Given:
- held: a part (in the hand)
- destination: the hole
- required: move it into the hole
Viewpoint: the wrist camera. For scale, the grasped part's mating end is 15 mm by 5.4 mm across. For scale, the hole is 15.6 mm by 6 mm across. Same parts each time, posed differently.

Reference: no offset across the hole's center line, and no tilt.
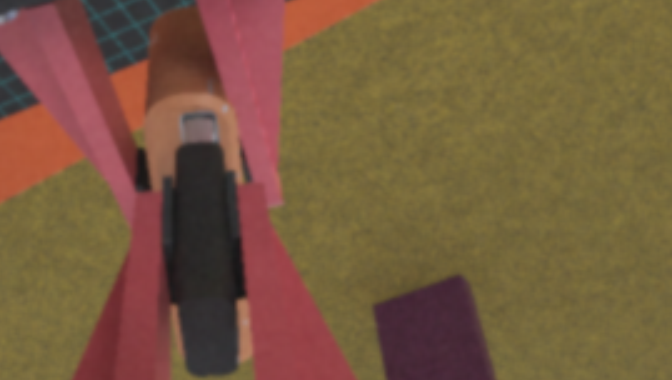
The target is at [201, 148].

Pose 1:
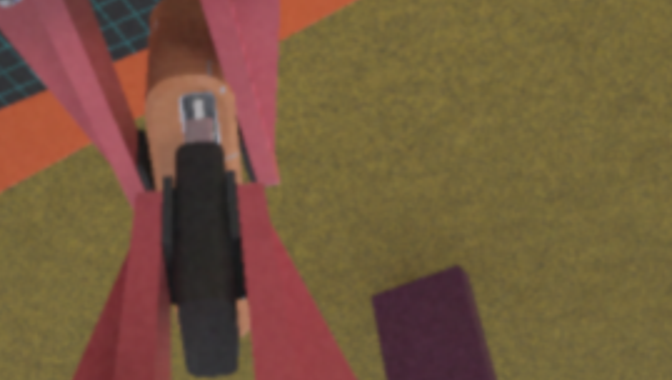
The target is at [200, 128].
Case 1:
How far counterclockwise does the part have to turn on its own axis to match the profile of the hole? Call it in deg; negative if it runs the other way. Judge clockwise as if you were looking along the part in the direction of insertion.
0
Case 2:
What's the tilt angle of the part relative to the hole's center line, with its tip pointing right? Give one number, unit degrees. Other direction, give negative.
0
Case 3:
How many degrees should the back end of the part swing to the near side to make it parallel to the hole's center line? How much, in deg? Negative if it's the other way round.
0
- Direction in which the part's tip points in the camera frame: [0.01, -0.53, 0.85]

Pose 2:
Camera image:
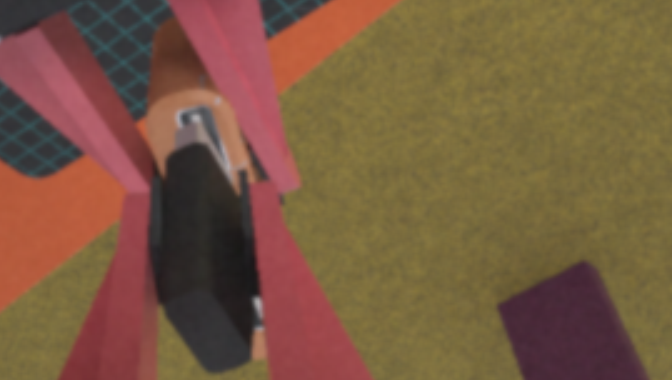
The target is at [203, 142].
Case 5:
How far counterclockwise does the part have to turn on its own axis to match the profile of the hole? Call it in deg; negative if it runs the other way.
-11
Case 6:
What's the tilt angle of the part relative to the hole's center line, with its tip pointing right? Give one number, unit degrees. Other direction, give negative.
0
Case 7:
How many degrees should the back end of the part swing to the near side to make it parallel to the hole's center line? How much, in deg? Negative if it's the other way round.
0
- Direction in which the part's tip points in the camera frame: [0.02, -0.48, 0.87]

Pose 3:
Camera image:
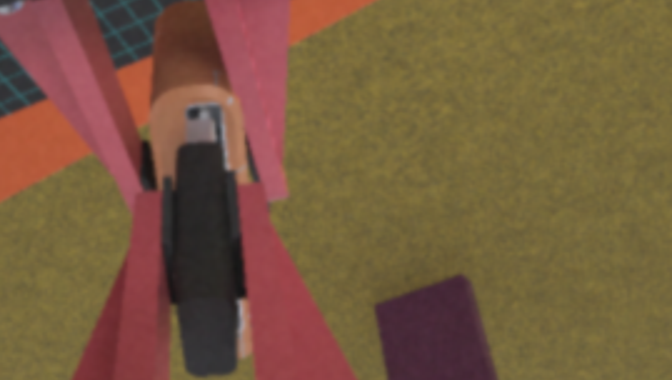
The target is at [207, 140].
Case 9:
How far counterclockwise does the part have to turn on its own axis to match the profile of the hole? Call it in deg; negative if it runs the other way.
0
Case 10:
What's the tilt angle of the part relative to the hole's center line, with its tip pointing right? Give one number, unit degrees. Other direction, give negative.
0
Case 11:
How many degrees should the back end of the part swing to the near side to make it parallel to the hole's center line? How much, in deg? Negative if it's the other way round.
0
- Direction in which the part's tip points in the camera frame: [0.02, -0.52, 0.85]

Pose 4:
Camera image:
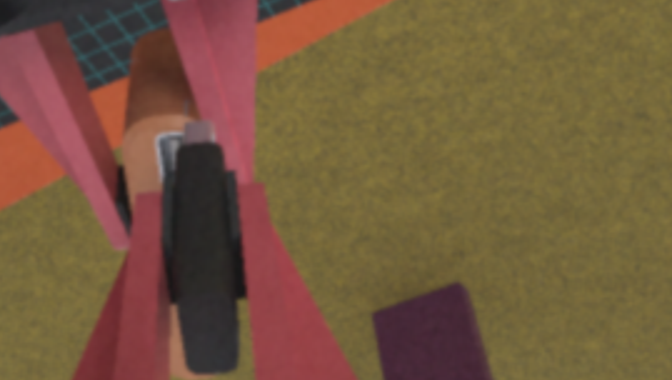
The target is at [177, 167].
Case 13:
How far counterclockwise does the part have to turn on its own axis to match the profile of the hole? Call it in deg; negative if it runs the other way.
-1
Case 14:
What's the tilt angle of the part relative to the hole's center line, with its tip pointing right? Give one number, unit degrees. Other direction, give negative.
0
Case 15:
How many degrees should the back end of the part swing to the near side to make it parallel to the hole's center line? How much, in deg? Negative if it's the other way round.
-1
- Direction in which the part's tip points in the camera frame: [0.01, -0.50, 0.87]

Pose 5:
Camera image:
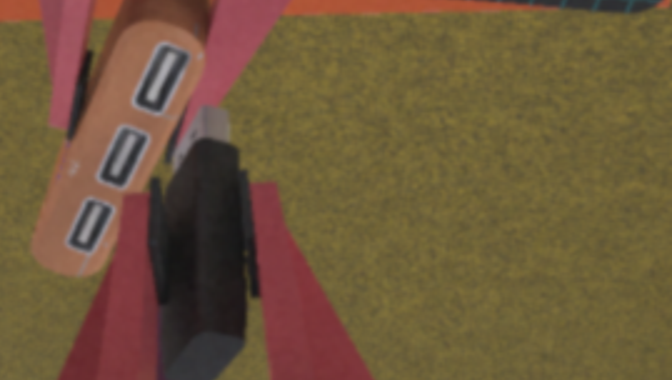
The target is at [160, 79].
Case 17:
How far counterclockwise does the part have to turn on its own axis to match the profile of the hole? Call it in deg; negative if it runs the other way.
0
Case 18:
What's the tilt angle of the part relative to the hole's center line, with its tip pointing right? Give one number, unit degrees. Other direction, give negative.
-5
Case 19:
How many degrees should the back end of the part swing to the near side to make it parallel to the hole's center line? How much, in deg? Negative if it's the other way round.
+10
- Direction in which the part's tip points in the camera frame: [0.02, -0.70, 0.72]
